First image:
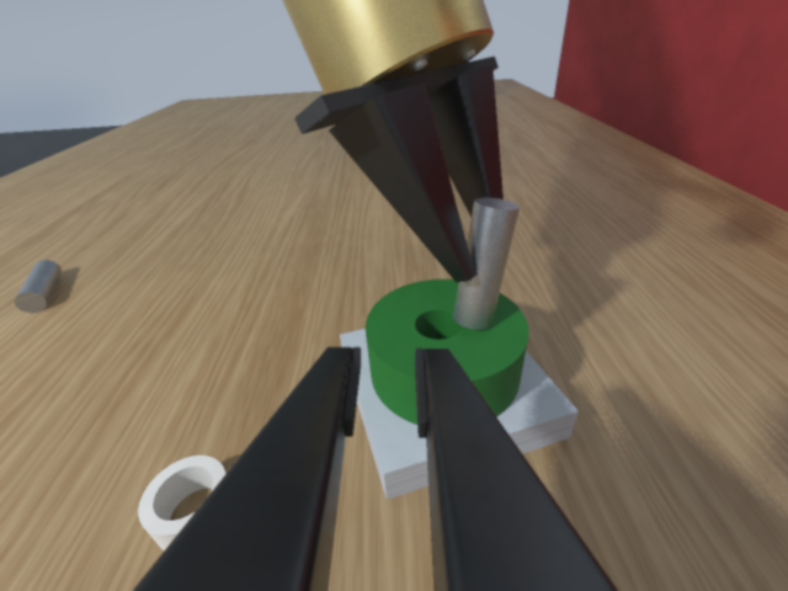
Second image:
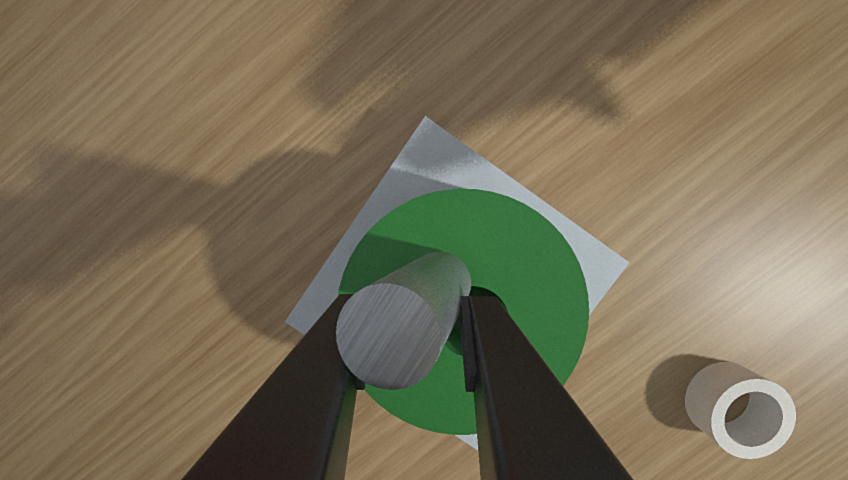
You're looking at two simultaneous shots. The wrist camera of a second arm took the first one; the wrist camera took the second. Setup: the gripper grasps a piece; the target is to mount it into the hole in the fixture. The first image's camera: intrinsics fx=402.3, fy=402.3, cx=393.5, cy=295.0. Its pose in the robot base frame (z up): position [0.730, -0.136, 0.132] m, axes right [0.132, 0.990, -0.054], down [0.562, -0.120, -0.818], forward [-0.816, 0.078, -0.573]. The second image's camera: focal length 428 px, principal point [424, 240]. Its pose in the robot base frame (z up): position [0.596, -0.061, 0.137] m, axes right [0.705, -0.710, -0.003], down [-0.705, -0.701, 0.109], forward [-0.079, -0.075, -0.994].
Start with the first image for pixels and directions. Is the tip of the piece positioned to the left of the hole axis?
No
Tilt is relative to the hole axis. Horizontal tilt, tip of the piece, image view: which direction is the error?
Left
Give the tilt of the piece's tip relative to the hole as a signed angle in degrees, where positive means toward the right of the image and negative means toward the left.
-7.2°
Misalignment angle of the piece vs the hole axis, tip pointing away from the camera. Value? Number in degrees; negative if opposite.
-9.0
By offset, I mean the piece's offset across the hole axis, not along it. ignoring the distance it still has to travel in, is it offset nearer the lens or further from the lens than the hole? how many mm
further from the lens, 3 mm
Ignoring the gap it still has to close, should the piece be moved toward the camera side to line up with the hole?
Yes
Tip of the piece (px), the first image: [472, 319]
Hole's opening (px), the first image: [438, 324]
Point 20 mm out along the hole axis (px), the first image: [438, 290]
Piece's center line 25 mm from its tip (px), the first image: [482, 272]
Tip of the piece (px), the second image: [439, 282]
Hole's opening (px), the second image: [472, 322]
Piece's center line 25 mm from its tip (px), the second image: [423, 299]
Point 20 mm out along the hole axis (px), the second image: [480, 344]
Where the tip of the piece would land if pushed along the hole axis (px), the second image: [439, 280]
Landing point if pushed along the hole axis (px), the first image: [472, 322]
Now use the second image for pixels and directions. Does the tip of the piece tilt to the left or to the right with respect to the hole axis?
Right
